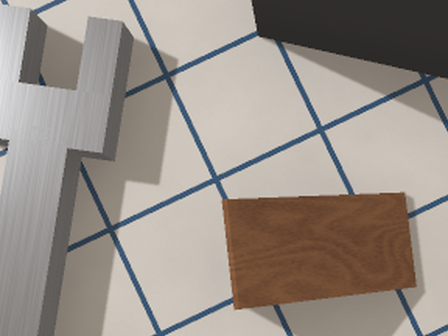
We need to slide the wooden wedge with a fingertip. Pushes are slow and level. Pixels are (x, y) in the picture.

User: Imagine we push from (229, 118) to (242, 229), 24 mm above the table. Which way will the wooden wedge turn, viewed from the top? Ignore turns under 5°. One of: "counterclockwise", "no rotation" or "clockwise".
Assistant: counterclockwise
